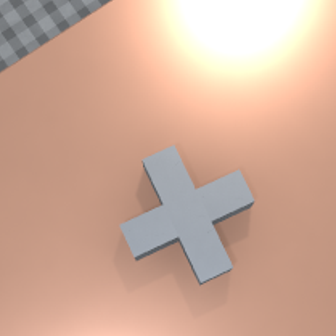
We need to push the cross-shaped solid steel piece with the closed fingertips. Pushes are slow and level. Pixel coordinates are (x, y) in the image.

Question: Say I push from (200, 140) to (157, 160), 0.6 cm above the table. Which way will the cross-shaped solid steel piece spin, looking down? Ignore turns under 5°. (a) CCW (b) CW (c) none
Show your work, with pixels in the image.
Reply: In the image, it goes mostly left.
The center of mass is at (187, 216).
The push's line passes above the center of mass.
Pushing left, above the center of mass, turns it counterclockwise.
Answer: a
